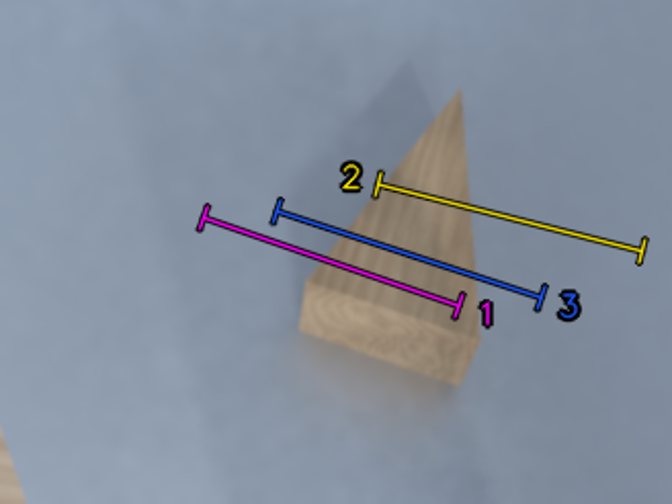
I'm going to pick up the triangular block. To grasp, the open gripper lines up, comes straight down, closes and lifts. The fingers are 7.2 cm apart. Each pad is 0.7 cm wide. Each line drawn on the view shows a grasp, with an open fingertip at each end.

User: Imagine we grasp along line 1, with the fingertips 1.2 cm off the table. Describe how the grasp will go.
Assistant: A finger hits the triangular block on the way in.
